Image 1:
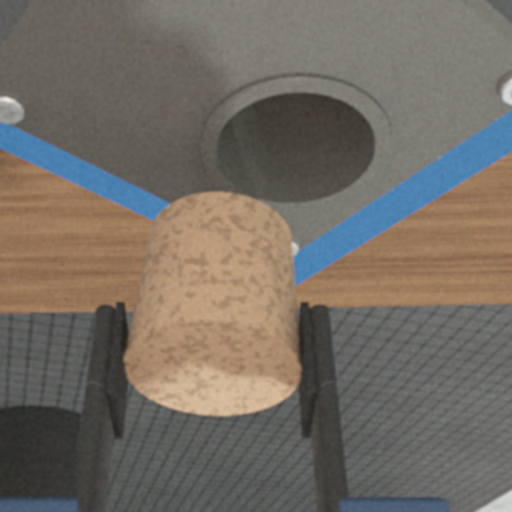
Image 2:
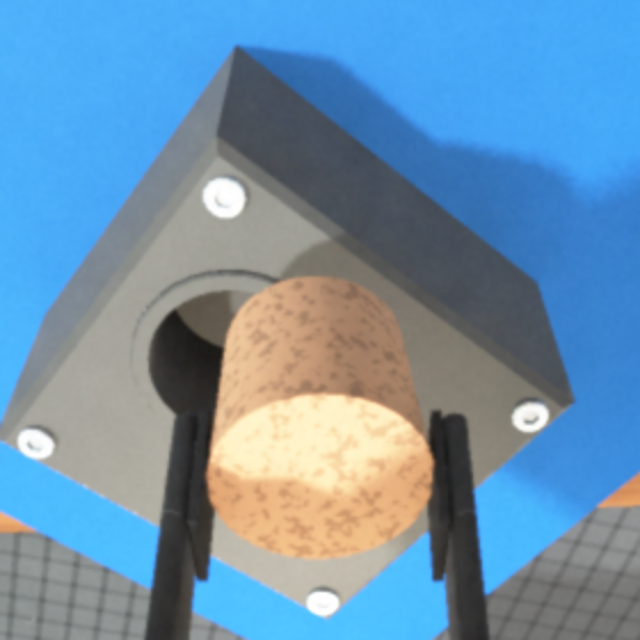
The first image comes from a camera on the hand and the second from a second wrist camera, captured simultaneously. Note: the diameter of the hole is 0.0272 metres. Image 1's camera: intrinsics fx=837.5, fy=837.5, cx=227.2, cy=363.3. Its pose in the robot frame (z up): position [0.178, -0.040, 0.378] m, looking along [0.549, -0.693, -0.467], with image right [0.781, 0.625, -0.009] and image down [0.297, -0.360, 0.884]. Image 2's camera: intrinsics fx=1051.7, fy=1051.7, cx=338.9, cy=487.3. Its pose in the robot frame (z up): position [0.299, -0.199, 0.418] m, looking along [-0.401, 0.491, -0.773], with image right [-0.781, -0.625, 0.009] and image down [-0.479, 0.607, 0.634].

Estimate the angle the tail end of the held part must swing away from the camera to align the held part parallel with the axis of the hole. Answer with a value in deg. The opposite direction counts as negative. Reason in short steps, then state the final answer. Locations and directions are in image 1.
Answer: Leading end at (220, 243)
20 mm back along its center line: (214, 337)
If it were straight, that would be at (219, 342)
The difference has a component of 5.5 px closer to the camera
At about 3.03 px/mm, that's 5.5 / 3.03 = 1.8 mm
Its tail end leans asin(1.8 / 20) = 5° that way, so its leading end points farther from the camera
So: +5

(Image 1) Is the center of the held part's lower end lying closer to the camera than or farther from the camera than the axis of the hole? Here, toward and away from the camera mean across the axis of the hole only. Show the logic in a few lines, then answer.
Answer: Image 1: leading end at (220, 243), hole at (295, 152)
Image 2: leading end at (314, 351), hole at (235, 368)
Let g be the gap along the axis, d the offset away from image 1's camera, and s the offset to the right in image 1
s ≈ -13.0 mm
In image 1 it looks 14.7 mm out along the axis: 0.74 g + 0.67 d + 0.04 s = 14.7
In image 2 it looks -3.8 mm out along the axis: 0.55 g - 0.82 d + 0.17 s = -3.8
Solving: g = 11.7 mm, d = 9.8 mm
So: Farther

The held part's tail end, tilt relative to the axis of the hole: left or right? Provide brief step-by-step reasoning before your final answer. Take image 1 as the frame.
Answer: Leading end at (220, 243)
20 mm back along its center line: (214, 337)
If it were straight, that would be at (219, 342)
The difference has a component of 4.3 px left
At about 6.13 px/mm, that's 4.3 / 6.13 = 0.7 mm
Its tail end leans asin(0.7 / 20) = 2° that way, so its leading end points right
So: Left
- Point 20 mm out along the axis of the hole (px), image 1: (298, 248)
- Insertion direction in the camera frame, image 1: [0.01, -0.88, 0.47]
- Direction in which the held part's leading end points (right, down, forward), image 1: [0.05, -0.84, 0.54]
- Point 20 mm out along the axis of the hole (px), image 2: (226, 445)
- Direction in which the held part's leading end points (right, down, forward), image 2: [-0.05, -0.70, 0.71]
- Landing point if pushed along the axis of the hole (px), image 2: (315, 310)
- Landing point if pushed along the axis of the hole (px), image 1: (221, 190)

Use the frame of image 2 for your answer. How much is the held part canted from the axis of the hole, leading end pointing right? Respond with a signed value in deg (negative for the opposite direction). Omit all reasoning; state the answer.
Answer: -3

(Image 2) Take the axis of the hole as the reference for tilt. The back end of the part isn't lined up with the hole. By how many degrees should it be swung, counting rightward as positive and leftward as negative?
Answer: -3°

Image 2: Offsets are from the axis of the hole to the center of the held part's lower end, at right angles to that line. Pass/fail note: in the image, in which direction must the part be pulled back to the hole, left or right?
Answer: Left

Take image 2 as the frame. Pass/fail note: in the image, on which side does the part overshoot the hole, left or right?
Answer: Right
